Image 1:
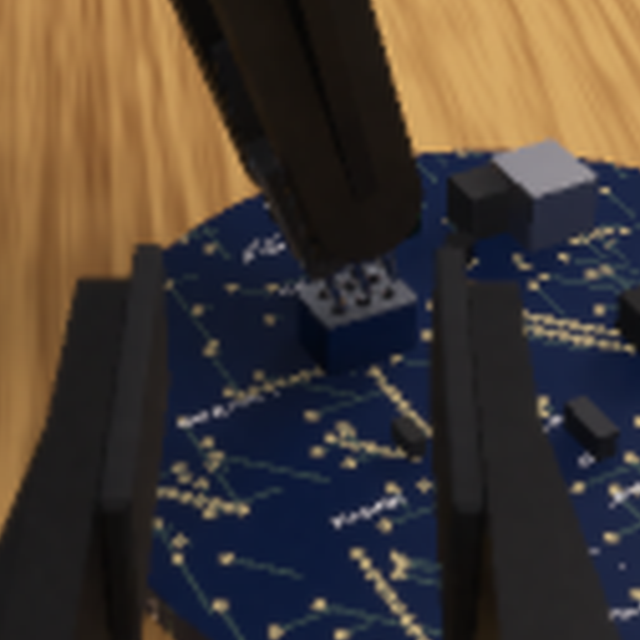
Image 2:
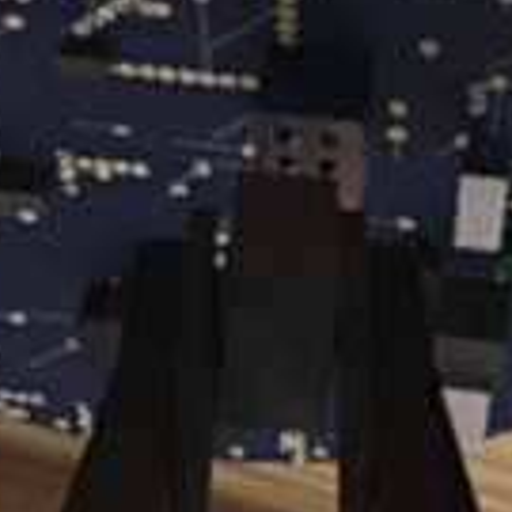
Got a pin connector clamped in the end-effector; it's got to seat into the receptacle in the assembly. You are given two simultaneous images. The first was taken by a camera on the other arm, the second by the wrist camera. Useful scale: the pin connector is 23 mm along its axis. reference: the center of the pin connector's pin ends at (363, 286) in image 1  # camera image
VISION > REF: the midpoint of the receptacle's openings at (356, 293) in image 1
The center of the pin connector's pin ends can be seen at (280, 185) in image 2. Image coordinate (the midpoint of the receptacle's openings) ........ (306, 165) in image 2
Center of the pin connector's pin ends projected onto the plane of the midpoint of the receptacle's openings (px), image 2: (284, 163)
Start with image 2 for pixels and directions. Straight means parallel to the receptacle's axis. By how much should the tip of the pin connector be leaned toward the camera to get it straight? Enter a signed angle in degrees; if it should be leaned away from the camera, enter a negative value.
19.9°
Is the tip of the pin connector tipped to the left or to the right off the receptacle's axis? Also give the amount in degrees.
Left, 5.5°
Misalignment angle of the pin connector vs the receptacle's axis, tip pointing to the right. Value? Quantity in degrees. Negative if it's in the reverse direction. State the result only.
-5.5
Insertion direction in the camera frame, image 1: [-0.01, 0.87, 0.49]
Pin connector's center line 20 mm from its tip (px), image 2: (275, 343)
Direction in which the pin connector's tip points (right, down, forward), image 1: [0.35, 0.80, 0.49]
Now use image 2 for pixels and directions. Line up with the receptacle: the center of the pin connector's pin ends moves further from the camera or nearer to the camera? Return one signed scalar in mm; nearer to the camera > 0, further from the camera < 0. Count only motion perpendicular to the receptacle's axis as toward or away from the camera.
0.2
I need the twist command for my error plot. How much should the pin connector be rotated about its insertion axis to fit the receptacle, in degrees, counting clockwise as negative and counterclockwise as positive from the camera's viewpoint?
6.1°
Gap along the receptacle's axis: 2.3 mm
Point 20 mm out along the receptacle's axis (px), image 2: (266, 377)
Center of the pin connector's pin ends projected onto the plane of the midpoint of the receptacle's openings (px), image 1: (363, 301)
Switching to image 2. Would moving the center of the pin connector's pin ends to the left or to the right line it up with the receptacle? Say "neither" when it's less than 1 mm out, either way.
Right
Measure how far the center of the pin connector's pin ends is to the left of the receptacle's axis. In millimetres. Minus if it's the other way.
1.8
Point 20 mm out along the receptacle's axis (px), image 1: (358, 155)
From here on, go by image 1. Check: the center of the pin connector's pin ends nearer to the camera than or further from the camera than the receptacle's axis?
Nearer
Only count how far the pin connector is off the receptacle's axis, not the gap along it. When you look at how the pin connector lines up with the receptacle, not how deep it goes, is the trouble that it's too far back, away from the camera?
No
